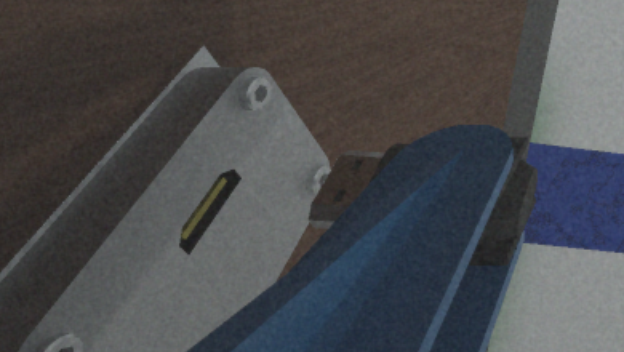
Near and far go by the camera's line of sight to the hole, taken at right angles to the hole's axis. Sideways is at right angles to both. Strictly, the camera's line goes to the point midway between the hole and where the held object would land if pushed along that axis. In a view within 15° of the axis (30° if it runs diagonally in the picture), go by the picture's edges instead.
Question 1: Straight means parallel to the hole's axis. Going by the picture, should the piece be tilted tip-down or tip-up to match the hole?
tip-down
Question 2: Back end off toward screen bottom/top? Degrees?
Toward screen bottom, 4°
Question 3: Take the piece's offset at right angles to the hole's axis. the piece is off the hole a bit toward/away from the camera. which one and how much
away, 2.3 mm
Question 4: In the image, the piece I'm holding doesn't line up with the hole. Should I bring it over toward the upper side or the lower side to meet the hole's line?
lower
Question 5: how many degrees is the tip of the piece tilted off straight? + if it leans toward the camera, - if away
+4°
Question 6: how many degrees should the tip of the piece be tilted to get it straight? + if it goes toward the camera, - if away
-4°
